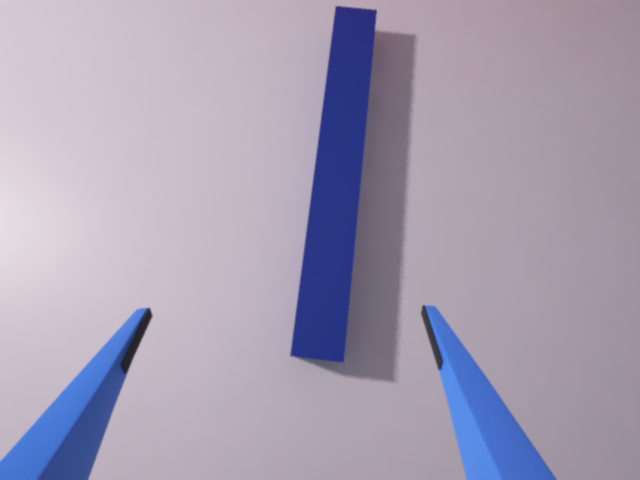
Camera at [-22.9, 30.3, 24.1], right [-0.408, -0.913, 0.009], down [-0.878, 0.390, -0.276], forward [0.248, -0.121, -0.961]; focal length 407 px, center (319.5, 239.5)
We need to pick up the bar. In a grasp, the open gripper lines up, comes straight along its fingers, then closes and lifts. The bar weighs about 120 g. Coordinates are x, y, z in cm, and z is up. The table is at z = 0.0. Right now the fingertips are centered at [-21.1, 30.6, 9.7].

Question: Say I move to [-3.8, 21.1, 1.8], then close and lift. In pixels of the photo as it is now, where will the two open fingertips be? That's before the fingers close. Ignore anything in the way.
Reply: [254, 26] and [395, 26]

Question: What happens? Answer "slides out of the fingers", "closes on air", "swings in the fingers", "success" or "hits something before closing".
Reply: success

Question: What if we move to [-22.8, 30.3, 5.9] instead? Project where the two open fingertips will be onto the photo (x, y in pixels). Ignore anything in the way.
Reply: [205, 354] and [424, 351]

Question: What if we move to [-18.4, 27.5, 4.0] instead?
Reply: [238, 250] and [422, 249]

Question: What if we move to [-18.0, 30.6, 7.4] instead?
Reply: [150, 250] and [373, 248]

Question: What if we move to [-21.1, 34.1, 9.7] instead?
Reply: [51, 354] and [330, 351]

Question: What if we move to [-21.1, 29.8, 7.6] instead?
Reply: [191, 309] and [425, 307]

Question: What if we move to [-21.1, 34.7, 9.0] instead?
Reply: [46, 362] and [313, 359]

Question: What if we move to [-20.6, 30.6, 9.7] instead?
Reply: [147, 299] and [415, 297]
